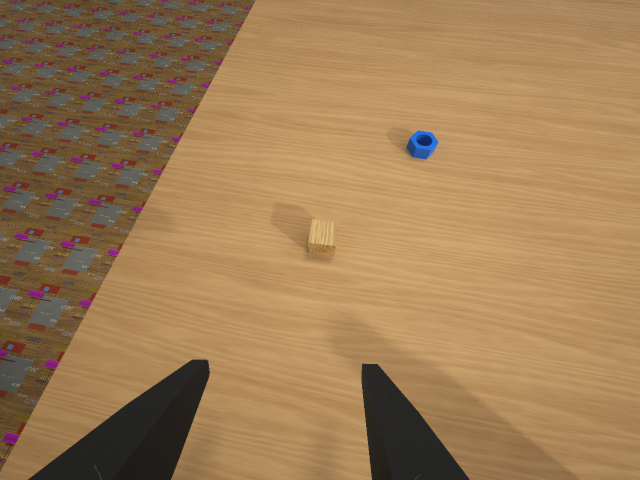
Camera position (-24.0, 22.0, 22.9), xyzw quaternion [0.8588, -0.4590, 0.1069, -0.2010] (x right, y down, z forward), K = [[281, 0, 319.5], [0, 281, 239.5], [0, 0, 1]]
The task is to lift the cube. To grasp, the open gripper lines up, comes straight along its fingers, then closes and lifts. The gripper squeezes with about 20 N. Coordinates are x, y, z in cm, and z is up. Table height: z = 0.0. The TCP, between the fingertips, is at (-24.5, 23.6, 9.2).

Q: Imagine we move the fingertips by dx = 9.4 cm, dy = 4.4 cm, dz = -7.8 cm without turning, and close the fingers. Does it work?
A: Yes

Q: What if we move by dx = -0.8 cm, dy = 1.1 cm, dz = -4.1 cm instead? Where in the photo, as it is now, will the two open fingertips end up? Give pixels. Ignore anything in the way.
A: (211, 370) and (329, 373)

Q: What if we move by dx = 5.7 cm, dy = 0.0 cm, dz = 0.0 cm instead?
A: (285, 266) and (416, 269)
